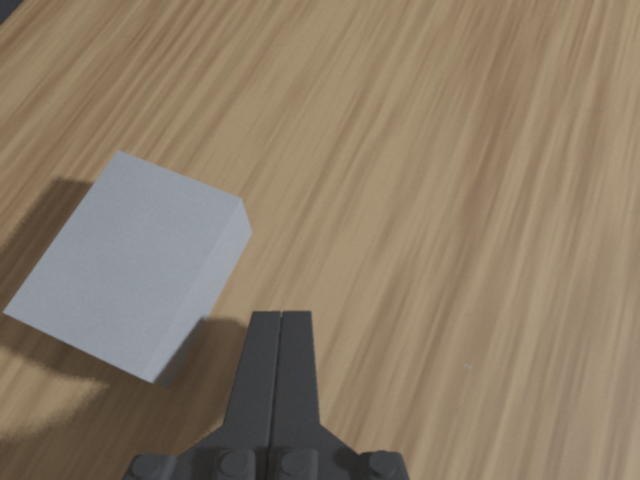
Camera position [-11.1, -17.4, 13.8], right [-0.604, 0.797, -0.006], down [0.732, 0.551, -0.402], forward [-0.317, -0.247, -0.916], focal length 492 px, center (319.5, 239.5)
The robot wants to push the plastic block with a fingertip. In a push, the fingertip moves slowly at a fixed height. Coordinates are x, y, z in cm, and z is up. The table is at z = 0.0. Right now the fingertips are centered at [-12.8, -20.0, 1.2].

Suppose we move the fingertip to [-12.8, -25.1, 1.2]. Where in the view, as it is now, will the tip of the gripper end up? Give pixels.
[145, 223]

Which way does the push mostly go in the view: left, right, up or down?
left

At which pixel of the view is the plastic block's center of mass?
[142, 267]

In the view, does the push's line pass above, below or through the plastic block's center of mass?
Above it

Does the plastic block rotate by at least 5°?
Yes
